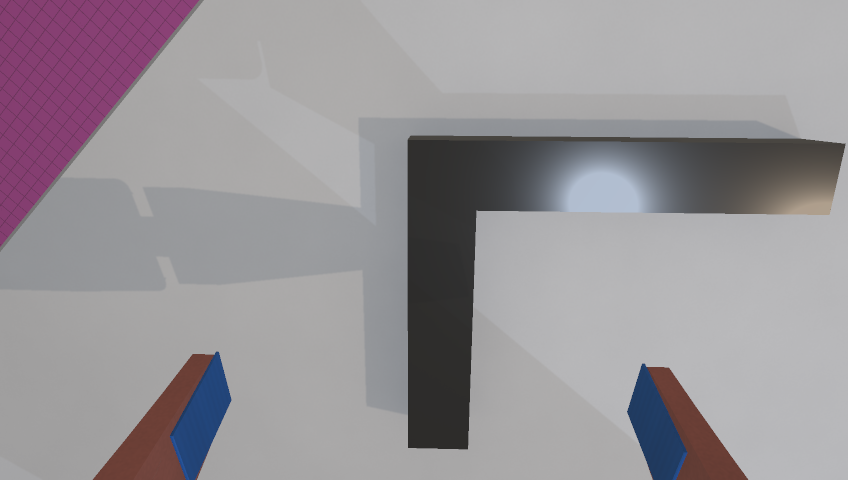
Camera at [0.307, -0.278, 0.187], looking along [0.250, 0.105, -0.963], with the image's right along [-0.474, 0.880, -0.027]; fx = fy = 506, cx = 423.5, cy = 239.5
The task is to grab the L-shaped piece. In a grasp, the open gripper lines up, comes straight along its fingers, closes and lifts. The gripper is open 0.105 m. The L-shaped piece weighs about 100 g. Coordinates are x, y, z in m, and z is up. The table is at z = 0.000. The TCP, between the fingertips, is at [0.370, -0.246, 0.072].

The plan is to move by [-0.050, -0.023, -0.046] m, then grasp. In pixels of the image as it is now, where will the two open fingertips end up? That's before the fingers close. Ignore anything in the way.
[277, 146] and [609, 152]

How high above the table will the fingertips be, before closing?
0.025 m

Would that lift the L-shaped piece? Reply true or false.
false

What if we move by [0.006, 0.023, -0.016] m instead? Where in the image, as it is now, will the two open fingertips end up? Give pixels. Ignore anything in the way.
[309, 398] and [666, 409]

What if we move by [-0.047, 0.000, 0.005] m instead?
[295, 226] and [765, 236]

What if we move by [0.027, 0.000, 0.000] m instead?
[187, 454] and [574, 467]

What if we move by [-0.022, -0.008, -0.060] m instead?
[295, 231] and [587, 237]

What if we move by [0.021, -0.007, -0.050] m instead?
[241, 339] and [532, 347]

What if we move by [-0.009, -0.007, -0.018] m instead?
[242, 307] and [609, 317]
